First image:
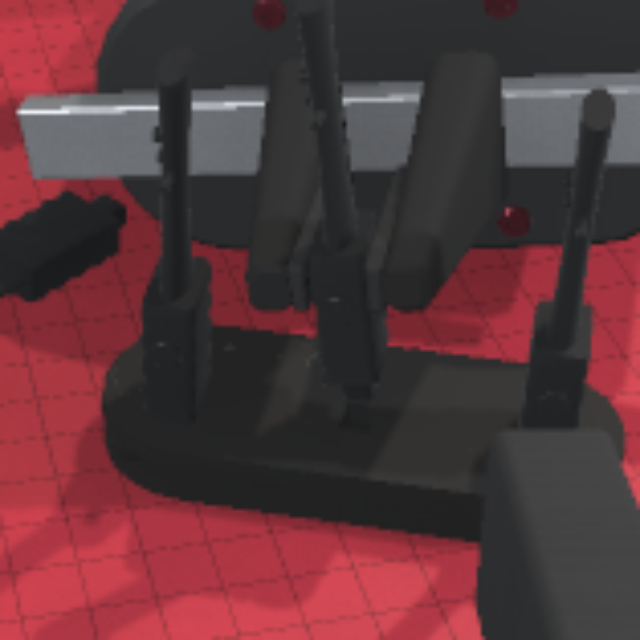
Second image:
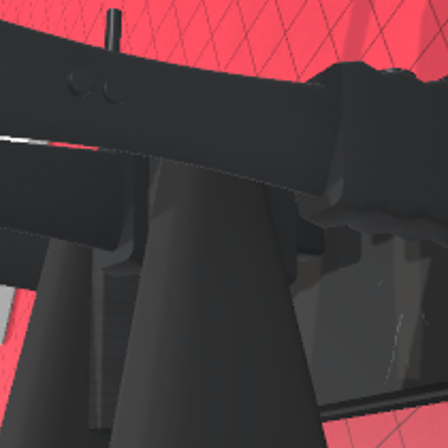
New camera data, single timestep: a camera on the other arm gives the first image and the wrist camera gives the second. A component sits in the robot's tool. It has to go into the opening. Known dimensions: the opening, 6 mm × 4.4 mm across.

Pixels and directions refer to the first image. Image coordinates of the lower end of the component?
(360, 390)

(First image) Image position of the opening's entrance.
(358, 417)

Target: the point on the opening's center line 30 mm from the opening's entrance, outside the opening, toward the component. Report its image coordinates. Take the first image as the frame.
(371, 238)

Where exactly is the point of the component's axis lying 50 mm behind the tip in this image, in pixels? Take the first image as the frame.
(319, 56)

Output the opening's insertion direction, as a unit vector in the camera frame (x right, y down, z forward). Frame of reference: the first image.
[0.00, 0.76, 0.65]

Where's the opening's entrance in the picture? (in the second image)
(350, 238)

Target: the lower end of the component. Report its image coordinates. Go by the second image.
(311, 233)

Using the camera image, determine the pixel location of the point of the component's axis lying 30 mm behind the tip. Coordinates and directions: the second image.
(67, 194)

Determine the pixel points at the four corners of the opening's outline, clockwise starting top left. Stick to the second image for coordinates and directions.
(339, 216), (360, 207), (361, 261), (339, 269)

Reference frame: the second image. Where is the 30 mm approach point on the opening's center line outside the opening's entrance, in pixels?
(92, 197)

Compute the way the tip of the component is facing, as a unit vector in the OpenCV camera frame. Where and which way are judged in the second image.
[0.81, 0.14, 0.56]

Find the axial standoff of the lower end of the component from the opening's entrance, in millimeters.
4.8 mm

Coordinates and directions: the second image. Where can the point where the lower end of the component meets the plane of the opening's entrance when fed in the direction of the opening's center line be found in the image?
(349, 239)

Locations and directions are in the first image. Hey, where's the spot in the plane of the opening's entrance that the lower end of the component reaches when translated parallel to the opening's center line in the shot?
(358, 417)

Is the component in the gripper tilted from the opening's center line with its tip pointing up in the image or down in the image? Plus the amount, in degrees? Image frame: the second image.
0°

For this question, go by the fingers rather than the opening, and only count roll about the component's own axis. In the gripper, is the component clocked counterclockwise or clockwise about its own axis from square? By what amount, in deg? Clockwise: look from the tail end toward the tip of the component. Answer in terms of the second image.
Counterclockwise, 2°

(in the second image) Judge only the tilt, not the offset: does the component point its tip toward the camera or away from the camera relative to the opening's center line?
Away
